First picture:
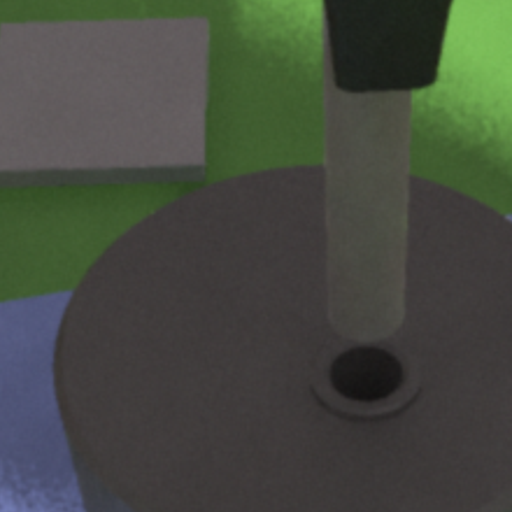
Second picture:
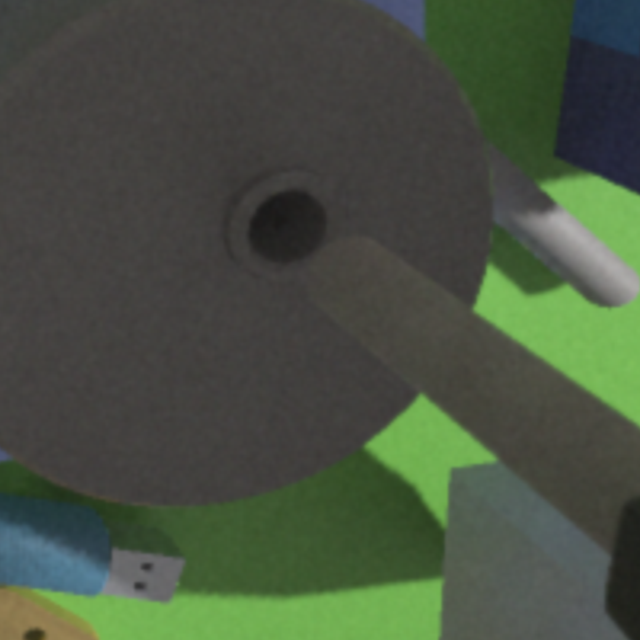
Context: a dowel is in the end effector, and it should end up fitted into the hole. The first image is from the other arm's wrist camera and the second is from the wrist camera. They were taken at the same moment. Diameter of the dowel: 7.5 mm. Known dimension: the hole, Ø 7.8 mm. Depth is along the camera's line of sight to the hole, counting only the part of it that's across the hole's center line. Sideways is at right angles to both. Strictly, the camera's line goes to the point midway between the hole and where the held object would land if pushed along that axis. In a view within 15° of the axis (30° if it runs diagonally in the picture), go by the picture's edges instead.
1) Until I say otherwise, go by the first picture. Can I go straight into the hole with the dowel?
Yes. It's lined up and straight, so push it straight in.
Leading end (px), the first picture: x=365, y=314
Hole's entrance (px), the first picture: x=366, y=369
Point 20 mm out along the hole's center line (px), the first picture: x=367, y=221
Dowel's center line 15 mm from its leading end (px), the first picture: x=366, y=196
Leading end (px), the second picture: x=348, y=274
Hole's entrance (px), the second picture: x=291, y=230
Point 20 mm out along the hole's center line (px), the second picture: x=454, y=356
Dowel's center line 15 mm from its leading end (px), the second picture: x=486, y=382
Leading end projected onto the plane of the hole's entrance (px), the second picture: x=292, y=231
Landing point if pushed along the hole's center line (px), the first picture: x=365, y=369
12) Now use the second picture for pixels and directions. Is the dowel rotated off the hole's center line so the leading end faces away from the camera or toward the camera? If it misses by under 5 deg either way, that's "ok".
ok
